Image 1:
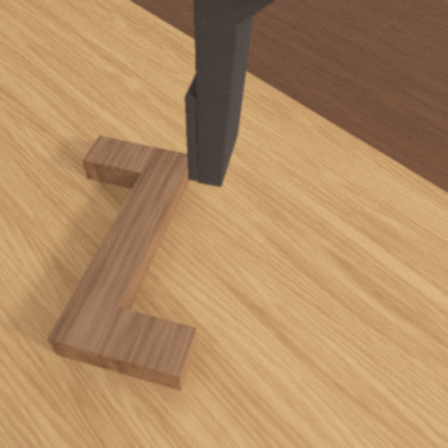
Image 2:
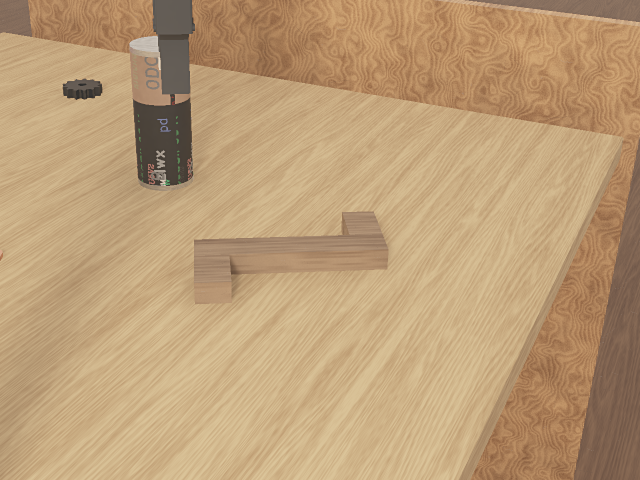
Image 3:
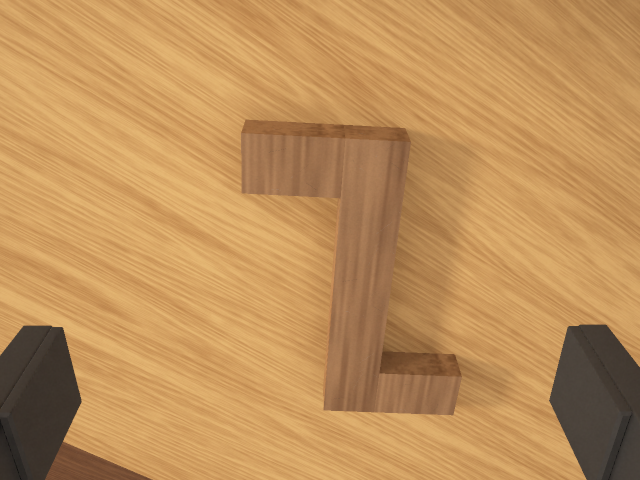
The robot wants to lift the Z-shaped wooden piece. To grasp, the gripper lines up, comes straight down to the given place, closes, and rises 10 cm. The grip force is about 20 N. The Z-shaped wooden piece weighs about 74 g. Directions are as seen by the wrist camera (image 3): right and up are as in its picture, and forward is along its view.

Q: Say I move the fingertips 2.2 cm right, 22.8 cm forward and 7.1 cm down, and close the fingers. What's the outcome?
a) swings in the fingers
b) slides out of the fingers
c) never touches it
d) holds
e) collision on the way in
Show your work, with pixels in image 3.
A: Open fingertips: [277, 406] and [437, 406]
Their height above the table: 0.8 cm
Way in: a finger hits the Z-shaped wooden piece at [442, 414].
Answer: e

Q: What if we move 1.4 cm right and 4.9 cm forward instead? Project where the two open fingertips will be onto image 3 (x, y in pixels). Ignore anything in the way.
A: [199, 327] and [537, 326]

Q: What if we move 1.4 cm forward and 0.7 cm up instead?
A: [100, 316] and [531, 316]

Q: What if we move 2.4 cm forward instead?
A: [117, 342] and [515, 341]

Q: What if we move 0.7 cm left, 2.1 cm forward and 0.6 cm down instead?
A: [79, 371] and [486, 371]
